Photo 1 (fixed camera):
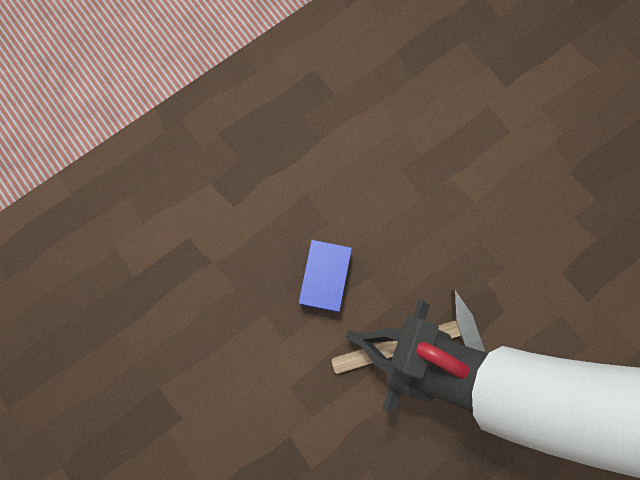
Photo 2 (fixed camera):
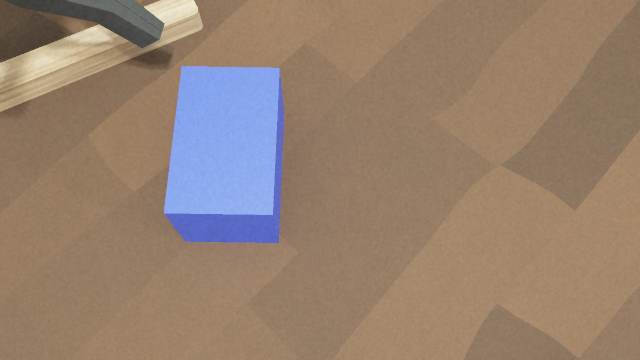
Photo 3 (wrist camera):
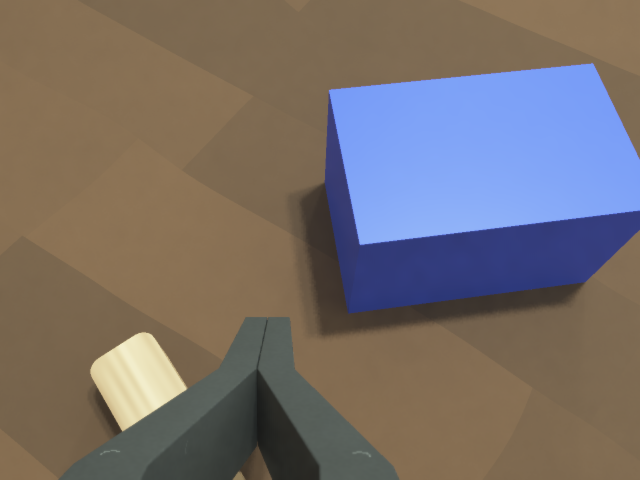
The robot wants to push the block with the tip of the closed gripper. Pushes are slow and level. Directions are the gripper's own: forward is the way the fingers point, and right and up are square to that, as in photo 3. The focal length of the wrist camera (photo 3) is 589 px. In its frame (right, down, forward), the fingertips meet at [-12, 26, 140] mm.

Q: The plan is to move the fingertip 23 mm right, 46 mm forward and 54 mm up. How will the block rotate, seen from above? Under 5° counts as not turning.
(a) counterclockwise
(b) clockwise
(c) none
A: b
